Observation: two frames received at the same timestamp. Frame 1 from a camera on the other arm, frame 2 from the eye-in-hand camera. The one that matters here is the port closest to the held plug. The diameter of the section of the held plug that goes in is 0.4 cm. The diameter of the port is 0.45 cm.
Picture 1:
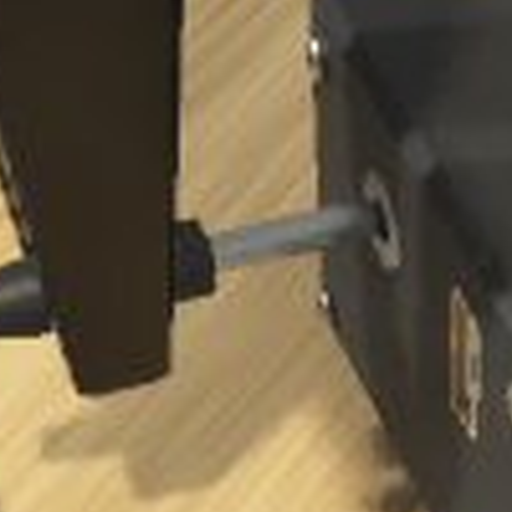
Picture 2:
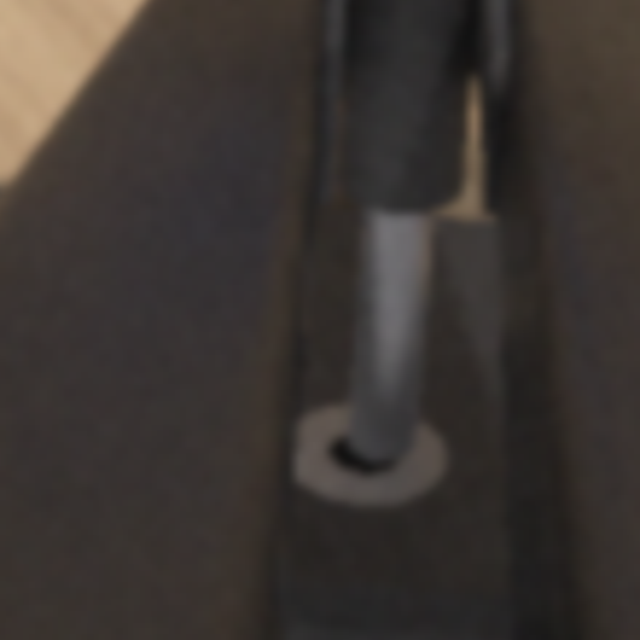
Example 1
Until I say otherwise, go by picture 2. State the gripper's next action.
Move the held plug 1.0 mm to the left. Then slide it straight in.
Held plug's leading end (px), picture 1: (373, 216)
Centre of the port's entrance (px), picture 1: (381, 221)
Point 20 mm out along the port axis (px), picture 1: (192, 265)
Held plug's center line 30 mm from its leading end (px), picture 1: (88, 283)
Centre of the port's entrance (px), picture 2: (364, 453)
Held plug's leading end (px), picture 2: (382, 448)
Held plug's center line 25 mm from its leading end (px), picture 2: (408, 71)
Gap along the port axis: 0.4 mm
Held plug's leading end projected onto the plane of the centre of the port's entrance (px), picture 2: (381, 454)
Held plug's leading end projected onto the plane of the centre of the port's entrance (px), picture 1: (377, 215)
